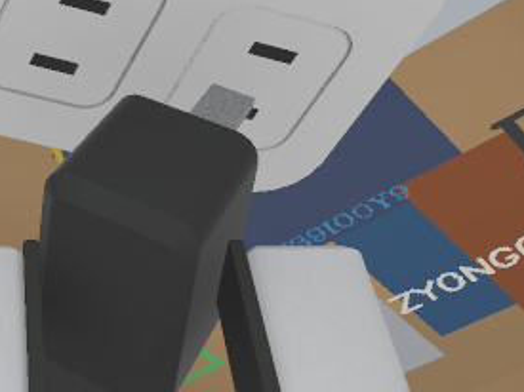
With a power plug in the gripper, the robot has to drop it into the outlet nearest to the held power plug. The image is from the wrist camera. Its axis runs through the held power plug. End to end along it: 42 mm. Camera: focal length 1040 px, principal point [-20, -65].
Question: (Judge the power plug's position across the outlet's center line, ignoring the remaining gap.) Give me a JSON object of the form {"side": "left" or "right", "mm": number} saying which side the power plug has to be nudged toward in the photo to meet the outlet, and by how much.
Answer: {"side": "right", "mm": 5.7}
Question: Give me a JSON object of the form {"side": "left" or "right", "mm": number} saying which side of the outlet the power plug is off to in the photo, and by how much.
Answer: {"side": "left", "mm": 5.7}
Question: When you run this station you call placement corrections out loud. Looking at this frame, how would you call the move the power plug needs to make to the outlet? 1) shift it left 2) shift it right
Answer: 2
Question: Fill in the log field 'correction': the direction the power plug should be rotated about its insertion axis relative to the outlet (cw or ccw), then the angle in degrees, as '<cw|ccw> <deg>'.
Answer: cw 19
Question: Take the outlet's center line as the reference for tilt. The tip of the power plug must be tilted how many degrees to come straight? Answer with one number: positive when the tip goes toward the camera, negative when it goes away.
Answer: +23°
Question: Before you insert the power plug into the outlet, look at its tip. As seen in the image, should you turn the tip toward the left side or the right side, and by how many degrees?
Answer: The left side, 26 degrees
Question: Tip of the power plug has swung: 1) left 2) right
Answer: 2
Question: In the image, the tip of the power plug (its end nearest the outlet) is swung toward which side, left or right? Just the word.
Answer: right
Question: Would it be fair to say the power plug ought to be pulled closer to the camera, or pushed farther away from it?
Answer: pushed
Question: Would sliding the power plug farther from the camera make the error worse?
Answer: No
